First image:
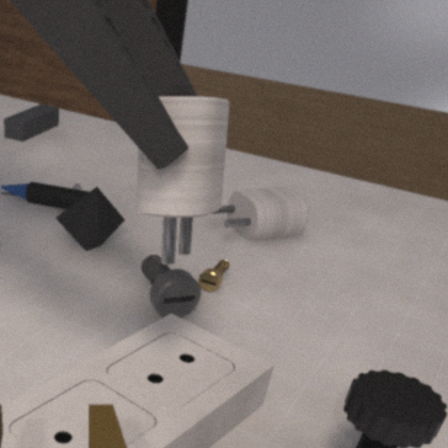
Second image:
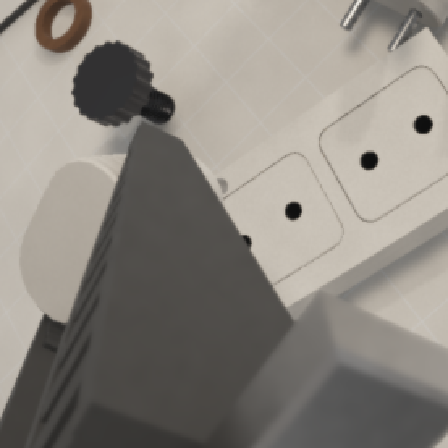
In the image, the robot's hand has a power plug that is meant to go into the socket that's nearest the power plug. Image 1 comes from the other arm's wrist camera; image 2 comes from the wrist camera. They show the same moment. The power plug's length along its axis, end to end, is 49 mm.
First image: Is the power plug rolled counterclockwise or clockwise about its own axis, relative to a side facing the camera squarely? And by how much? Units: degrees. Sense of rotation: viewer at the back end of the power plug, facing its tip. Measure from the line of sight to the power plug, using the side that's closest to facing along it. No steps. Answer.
clockwise, 16°
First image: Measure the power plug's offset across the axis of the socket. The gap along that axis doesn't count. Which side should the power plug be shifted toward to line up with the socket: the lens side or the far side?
the lens side
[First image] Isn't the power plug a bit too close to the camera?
No
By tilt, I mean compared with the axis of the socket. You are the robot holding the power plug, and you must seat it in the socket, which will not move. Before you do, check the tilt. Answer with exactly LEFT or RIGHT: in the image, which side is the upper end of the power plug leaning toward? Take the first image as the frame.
LEFT
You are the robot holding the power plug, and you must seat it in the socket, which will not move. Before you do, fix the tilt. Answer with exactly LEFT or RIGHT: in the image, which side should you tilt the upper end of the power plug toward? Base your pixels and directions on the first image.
RIGHT
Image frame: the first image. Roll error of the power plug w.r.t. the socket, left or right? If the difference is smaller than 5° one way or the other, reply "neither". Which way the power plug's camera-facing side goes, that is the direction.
right
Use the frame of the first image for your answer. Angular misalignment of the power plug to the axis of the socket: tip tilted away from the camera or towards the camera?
towards
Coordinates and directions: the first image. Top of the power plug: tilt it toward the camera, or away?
Toward
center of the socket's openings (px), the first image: (171, 368)
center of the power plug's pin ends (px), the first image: (176, 258)
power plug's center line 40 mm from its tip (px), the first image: (183, 131)
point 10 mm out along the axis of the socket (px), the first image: (175, 345)
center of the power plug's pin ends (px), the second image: (203, 216)
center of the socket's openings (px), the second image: (268, 227)
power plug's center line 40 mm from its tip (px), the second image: (100, 238)
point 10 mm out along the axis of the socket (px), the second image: (253, 222)
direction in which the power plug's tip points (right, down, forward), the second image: [0.56, -0.13, 0.82]
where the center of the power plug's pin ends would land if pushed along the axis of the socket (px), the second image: (275, 240)
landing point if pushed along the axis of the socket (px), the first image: (160, 362)
